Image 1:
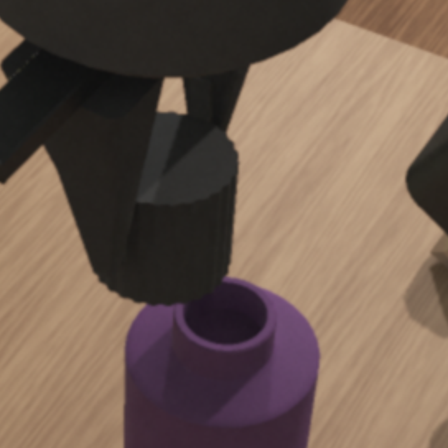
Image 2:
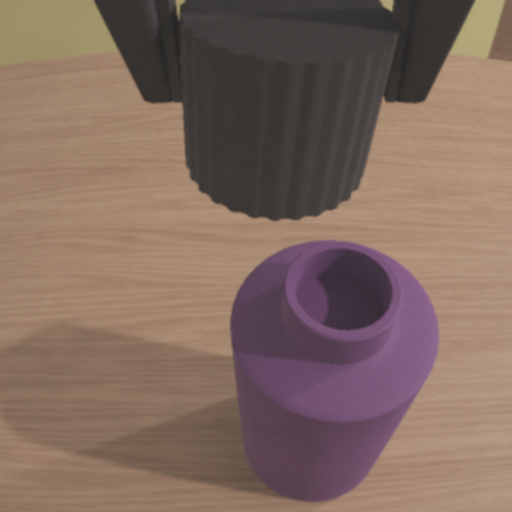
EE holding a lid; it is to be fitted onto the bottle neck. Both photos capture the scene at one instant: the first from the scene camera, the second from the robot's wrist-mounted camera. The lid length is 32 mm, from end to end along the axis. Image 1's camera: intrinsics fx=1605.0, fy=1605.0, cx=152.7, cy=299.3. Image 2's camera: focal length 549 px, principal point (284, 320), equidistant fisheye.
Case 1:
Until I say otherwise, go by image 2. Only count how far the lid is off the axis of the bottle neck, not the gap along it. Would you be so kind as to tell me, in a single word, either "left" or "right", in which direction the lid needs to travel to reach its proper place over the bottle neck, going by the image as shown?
right
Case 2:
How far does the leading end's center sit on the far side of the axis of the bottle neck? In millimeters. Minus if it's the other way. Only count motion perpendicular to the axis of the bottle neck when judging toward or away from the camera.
9.1
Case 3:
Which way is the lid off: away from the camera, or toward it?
away
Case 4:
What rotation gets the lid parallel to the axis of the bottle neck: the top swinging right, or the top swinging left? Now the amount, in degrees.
3° left
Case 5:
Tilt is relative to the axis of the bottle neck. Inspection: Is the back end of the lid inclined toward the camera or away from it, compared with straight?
The back end is inclined 2° away from the camera.
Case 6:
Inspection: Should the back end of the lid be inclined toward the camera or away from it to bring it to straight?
The back end should be inclined 2° toward the camera.
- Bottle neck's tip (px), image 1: (225, 312)
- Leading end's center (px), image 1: (160, 256)
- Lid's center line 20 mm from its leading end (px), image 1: (162, 194)
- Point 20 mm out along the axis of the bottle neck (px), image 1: (229, 259)
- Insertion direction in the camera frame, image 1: [-0.02, 0.68, 0.73]
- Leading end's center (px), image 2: (275, 156)
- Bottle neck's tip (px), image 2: (343, 287)
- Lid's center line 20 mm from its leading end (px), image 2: (283, 69)
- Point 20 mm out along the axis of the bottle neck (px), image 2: (355, 229)
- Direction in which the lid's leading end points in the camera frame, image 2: [-0.08, 0.54, 0.84]
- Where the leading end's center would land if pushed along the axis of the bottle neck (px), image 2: (273, 247)
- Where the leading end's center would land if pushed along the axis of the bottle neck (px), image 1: (157, 334)
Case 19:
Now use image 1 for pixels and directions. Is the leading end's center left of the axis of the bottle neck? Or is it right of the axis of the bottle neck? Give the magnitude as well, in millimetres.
17.3 mm left
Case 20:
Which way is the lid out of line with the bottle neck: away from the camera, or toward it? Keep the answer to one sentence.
It is out of line toward the camera.
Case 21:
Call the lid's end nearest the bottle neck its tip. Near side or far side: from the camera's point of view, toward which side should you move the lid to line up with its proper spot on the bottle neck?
Far side
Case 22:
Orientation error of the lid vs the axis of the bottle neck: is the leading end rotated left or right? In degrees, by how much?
0°
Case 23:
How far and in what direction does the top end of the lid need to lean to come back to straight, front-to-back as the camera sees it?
3° toward the camera
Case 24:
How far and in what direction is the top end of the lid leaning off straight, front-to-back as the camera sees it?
3° away from the camera
